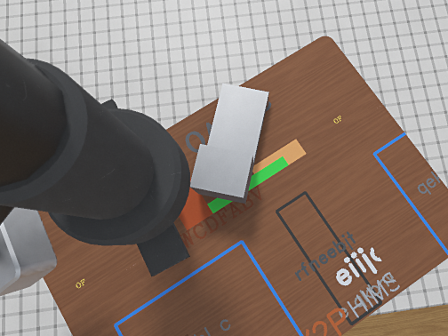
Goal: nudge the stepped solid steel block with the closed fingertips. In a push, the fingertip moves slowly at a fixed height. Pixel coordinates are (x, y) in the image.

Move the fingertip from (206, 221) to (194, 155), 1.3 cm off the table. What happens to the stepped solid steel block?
It slides, and turns clockwise by about 40° (seen from above).
